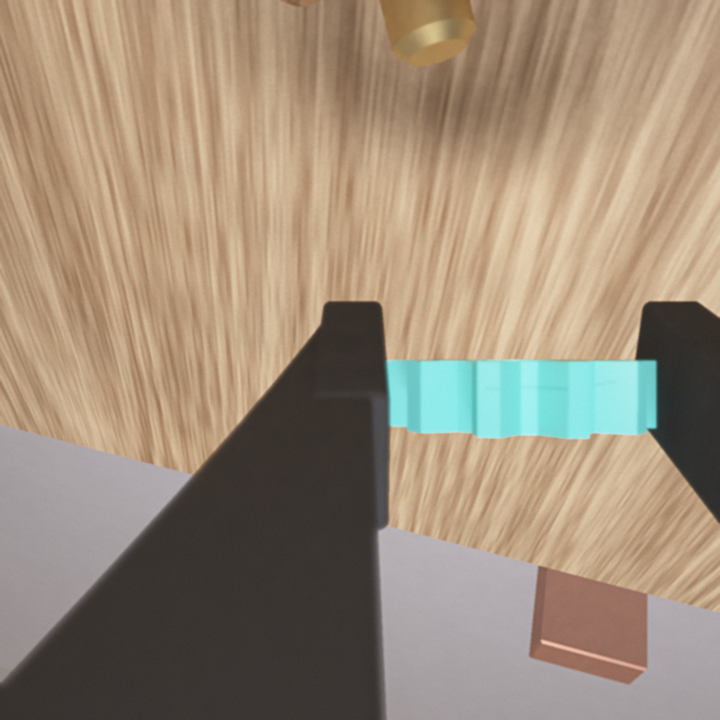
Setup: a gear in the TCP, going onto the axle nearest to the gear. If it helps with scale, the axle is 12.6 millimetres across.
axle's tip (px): (437, 53)
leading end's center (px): (514, 360)
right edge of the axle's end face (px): (466, 43)
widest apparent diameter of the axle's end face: 60 px
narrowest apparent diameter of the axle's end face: 20 px
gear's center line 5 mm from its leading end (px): (514, 394)
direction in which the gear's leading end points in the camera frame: [0.00, -1.00, -0.01]
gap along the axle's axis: 46 mm
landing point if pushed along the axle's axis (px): (436, 56)
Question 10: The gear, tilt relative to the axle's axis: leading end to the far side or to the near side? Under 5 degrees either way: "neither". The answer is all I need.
neither
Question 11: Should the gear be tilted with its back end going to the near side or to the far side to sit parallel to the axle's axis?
far side
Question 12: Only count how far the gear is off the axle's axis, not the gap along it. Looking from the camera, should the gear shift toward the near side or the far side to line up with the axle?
Near side
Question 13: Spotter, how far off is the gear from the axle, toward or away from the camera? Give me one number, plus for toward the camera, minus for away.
-1 mm
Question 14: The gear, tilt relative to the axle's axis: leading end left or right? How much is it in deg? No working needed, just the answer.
right, 14 degrees
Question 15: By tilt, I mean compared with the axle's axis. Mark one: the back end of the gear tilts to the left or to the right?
left
